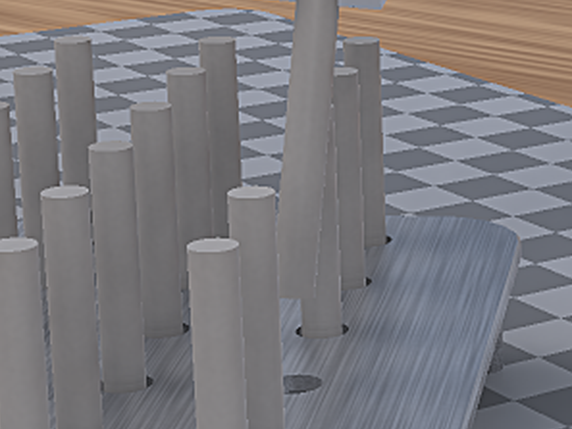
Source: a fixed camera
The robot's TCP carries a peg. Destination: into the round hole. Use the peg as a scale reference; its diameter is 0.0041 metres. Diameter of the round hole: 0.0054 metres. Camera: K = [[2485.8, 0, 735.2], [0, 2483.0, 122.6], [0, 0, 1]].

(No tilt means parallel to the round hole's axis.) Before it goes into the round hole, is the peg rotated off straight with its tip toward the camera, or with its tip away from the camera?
It's rotated with its tip toward the camera.

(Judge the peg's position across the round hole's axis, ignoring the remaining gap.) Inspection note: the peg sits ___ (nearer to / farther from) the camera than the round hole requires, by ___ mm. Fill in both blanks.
Farther from, 0.9 mm

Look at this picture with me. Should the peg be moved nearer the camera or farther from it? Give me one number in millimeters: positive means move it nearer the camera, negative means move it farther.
+0.9 mm

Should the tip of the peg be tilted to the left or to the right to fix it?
The tip should be tilted to the right.
